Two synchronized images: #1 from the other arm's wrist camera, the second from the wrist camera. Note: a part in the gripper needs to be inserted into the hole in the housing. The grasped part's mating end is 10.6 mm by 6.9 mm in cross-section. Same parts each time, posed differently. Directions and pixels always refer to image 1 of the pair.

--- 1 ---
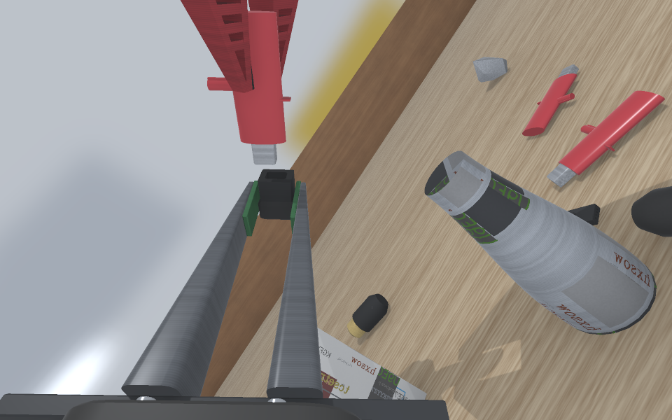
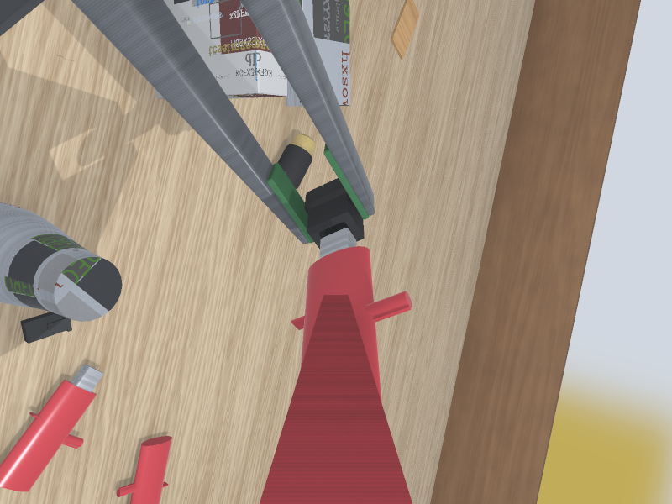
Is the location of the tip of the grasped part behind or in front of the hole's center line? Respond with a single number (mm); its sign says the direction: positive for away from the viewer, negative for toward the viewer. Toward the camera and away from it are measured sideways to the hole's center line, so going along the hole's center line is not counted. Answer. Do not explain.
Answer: -3.4

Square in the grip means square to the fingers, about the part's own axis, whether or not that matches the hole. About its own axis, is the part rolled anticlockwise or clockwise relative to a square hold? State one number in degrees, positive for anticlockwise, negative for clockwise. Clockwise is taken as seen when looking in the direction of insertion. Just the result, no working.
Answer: 29

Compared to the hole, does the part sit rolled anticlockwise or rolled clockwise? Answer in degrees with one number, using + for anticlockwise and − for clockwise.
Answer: 1

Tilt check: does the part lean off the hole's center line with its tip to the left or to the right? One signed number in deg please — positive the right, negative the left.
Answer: 0

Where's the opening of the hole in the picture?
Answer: (276, 175)

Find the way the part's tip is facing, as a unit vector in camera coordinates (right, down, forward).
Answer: [-0.02, 0.82, 0.58]

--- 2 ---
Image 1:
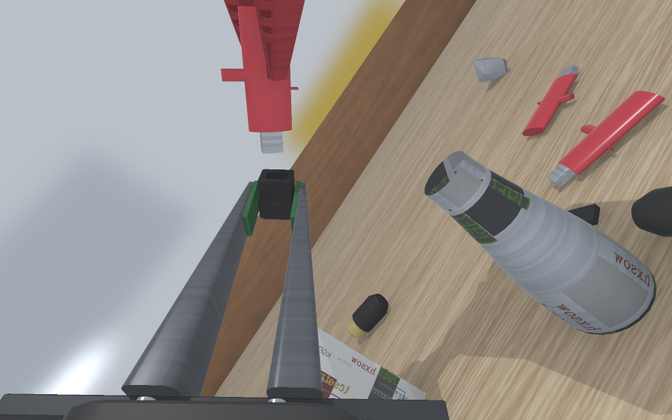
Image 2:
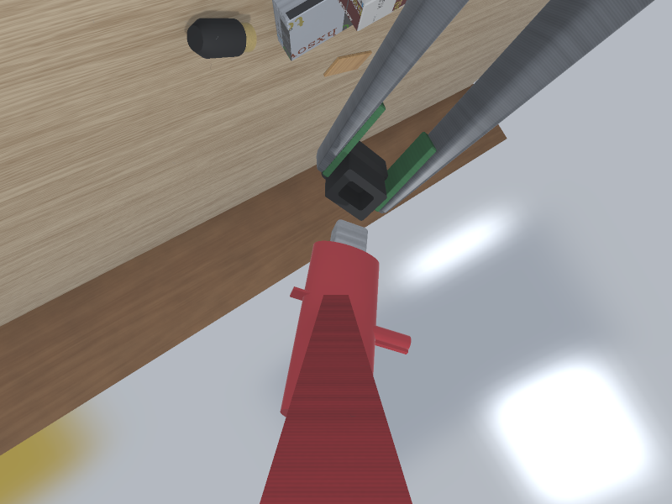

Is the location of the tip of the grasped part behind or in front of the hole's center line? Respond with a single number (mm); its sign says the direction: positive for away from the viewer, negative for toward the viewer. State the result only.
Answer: 6.5

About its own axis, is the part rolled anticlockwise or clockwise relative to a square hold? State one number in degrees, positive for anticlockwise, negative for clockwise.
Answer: -21

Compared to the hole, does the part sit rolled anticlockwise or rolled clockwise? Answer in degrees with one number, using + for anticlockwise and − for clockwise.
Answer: 19

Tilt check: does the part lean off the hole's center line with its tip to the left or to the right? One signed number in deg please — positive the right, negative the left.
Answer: -3

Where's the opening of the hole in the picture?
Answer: (276, 175)

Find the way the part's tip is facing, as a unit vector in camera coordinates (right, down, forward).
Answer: [-0.03, 0.89, 0.45]

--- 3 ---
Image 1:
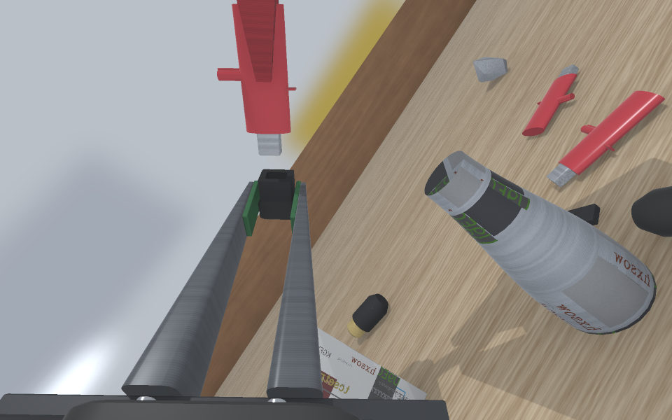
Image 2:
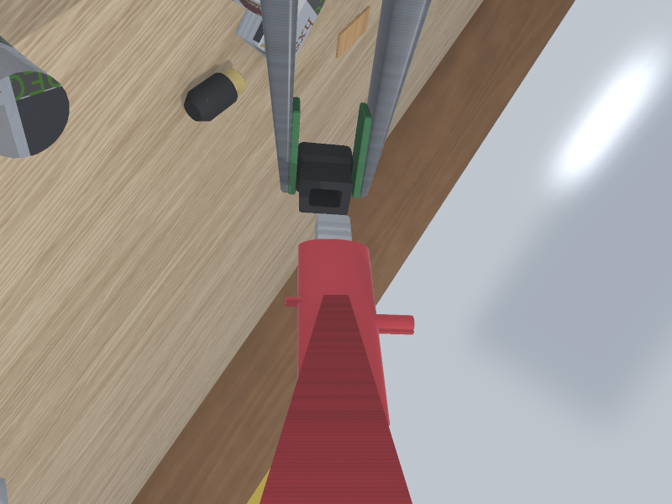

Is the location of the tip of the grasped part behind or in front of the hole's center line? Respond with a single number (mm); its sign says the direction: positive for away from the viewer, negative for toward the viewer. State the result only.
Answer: 0.4

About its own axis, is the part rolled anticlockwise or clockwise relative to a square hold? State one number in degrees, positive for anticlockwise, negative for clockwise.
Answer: -8

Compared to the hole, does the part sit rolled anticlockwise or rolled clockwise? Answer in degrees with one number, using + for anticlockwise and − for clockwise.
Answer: -1

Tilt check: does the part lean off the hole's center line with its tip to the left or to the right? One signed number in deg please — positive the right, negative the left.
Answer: -1

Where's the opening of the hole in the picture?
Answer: (276, 175)

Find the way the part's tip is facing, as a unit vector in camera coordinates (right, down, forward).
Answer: [-0.01, 0.89, 0.45]

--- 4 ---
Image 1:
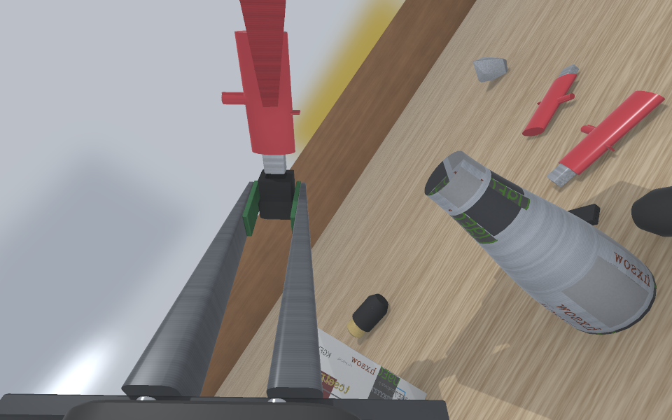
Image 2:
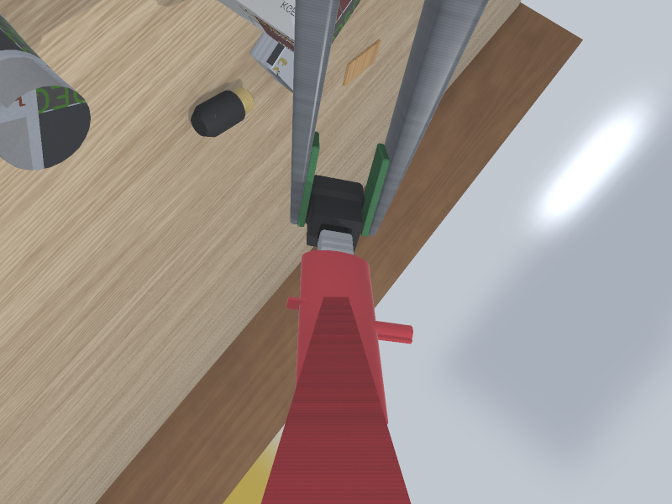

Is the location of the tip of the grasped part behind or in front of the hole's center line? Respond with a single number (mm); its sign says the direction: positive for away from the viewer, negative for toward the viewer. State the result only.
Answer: 0.0

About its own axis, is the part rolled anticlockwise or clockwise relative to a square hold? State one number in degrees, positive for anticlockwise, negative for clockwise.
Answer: -13

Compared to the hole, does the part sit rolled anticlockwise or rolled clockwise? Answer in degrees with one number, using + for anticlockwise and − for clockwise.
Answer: 0

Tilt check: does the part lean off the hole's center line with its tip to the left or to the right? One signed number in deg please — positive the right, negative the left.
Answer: 0

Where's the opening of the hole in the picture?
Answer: (276, 175)

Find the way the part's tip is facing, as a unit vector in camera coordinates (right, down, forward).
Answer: [-0.01, 0.82, 0.58]

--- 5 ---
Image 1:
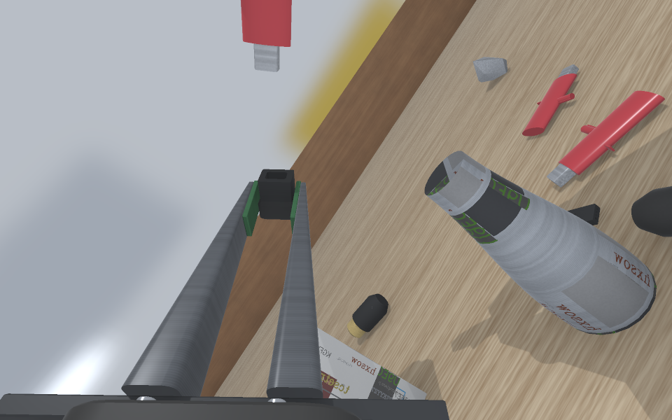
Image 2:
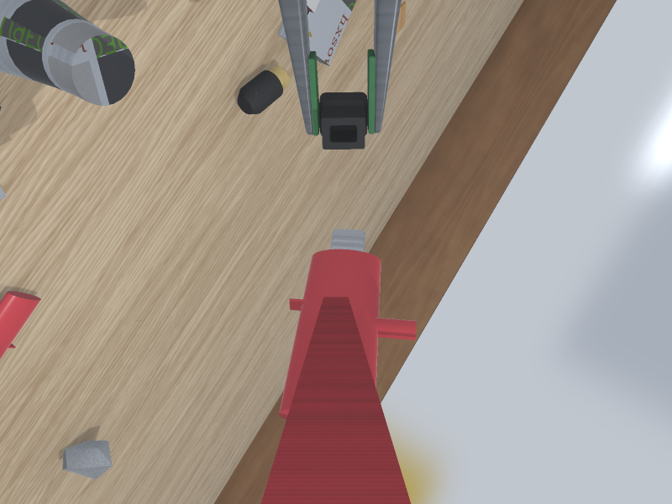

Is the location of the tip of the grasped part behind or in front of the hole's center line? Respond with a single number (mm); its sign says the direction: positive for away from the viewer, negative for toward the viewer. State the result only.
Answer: 13.0

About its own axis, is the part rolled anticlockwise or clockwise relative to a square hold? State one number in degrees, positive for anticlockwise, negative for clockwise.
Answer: 0

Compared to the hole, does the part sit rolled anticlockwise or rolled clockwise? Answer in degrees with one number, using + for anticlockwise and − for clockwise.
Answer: -1

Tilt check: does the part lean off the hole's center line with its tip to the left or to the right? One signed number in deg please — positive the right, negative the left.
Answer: -5

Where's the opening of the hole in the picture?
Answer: (276, 175)

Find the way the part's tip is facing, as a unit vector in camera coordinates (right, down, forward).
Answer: [-0.10, 0.83, 0.56]
